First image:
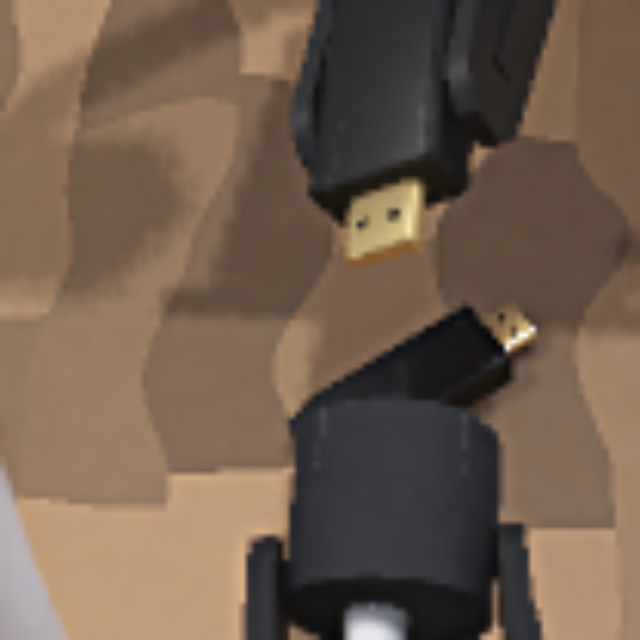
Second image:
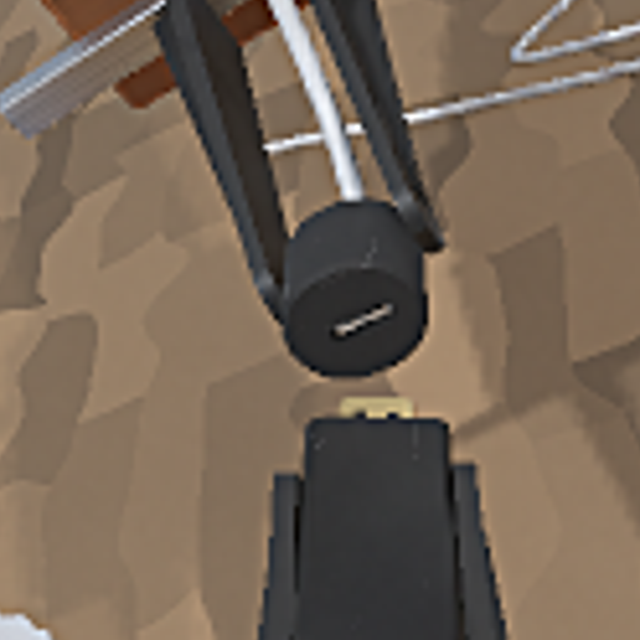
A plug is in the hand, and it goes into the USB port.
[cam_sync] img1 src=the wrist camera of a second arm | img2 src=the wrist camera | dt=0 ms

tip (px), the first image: [382, 255]
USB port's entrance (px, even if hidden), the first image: [389, 441]
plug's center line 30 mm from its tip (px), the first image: [405, 14]
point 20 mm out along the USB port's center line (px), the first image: [403, 252]
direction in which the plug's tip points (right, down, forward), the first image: [-0.05, 0.90, -0.43]
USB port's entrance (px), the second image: [363, 323]
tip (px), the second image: [376, 406]
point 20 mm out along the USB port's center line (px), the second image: [363, 419]
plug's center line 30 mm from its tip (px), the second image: [378, 591]
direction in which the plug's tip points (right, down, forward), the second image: [-0.05, -0.60, 0.80]
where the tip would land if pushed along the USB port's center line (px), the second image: [375, 314]
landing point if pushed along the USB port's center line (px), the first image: [367, 438]
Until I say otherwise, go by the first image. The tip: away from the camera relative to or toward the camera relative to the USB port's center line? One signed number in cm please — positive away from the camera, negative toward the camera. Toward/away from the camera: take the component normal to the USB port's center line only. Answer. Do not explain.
-0.03
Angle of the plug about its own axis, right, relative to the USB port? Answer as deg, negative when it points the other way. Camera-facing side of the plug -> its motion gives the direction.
-30
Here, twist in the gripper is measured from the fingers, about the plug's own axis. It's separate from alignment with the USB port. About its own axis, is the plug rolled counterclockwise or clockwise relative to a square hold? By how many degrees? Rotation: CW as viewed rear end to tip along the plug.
clockwise, 4°
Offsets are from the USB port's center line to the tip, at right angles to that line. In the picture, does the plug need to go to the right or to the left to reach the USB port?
It needs to go to the right.
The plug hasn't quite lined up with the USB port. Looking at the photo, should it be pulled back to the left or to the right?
It should be pulled back to the right.
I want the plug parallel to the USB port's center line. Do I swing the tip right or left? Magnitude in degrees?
0°
